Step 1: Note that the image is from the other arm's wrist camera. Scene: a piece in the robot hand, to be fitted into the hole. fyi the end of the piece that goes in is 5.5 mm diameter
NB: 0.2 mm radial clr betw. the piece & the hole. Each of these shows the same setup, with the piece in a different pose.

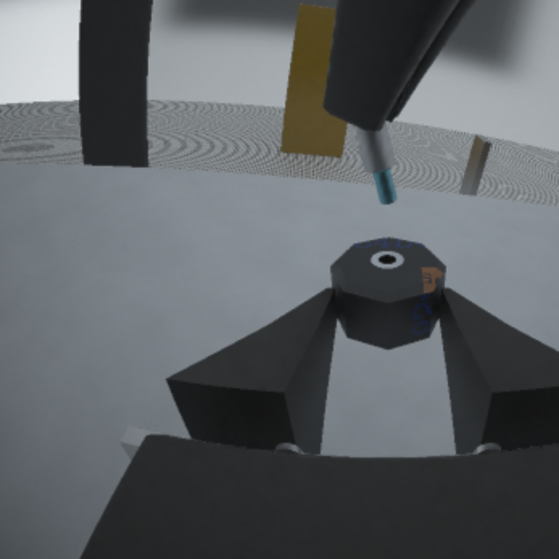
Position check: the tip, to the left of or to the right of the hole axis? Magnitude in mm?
right, 1 mm
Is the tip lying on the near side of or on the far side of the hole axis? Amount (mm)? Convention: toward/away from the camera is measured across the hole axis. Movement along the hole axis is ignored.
far side, 2 mm

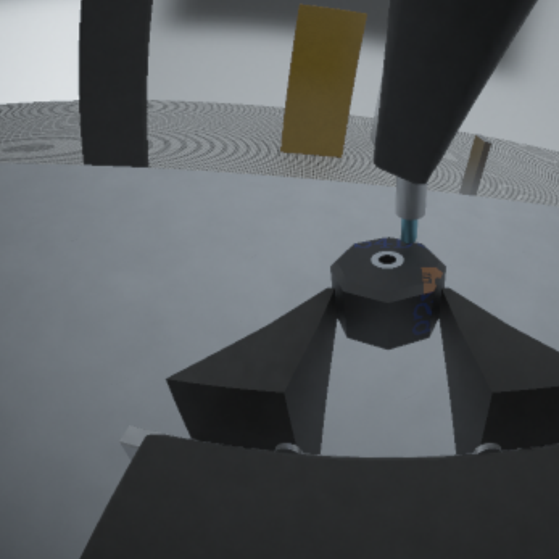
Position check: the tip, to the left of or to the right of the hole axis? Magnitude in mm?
right, 7 mm
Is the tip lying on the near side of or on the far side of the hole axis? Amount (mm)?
far side, 10 mm

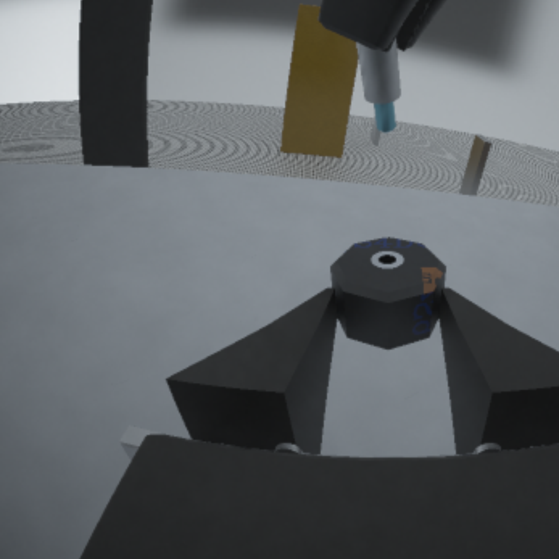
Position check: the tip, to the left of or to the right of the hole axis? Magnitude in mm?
0 mm
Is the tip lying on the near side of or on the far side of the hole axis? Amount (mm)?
far side, 2 mm

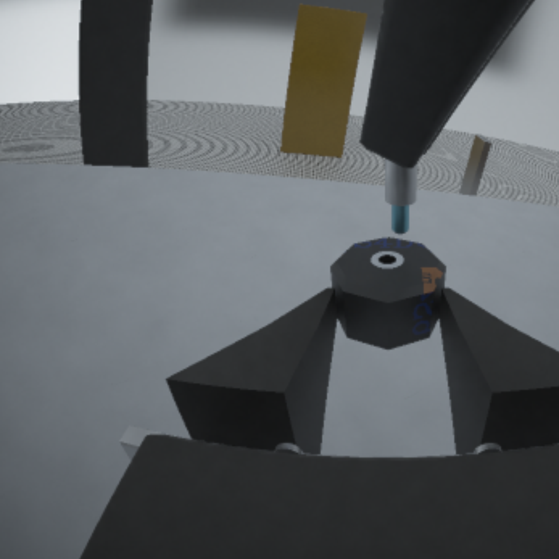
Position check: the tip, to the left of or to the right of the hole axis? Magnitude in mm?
right, 4 mm
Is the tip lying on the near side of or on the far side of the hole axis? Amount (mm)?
far side, 5 mm

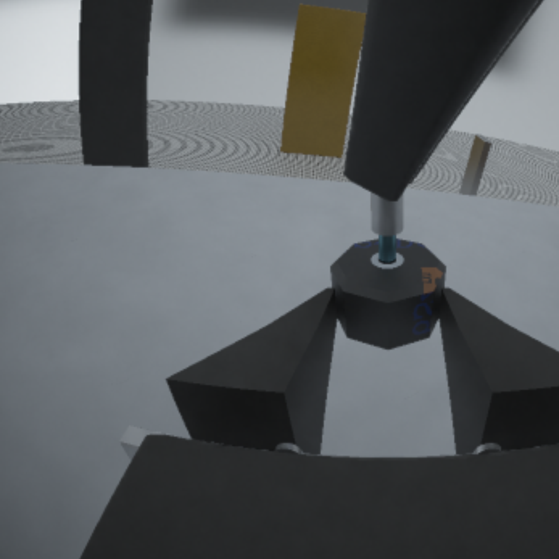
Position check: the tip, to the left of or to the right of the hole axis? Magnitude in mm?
0 mm
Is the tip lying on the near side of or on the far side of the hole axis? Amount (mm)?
0 mm

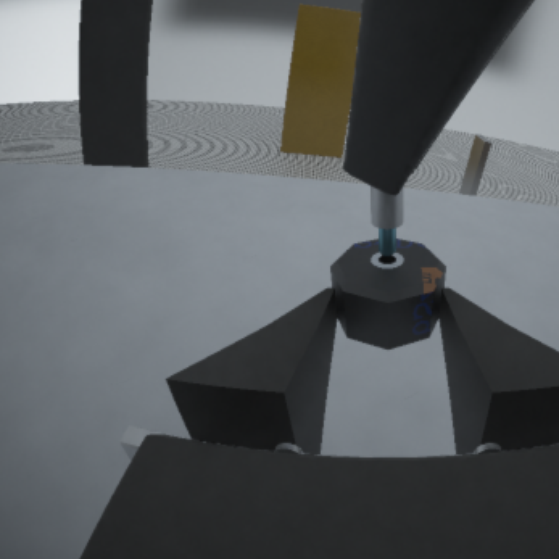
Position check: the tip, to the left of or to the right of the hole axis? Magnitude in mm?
0 mm
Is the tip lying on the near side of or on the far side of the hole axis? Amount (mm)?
0 mm

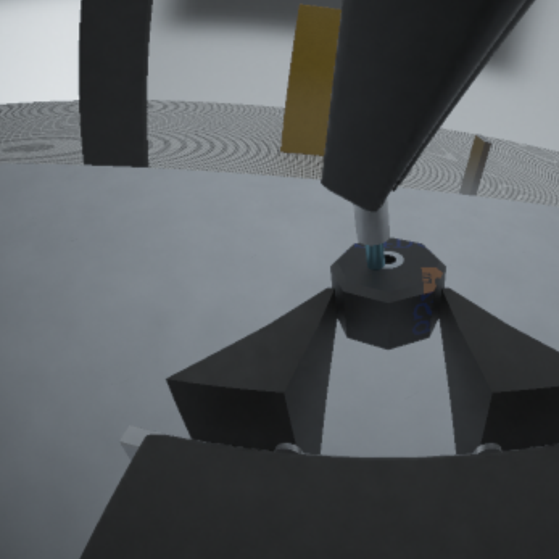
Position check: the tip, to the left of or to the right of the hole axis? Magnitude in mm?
left, 3 mm
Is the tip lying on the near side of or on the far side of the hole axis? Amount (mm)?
near side, 5 mm

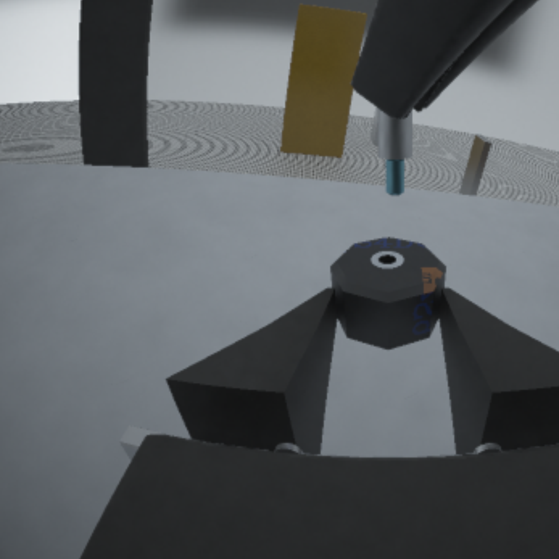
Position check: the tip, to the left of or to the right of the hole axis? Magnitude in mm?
right, 2 mm
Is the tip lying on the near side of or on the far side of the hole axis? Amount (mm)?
near side, 1 mm
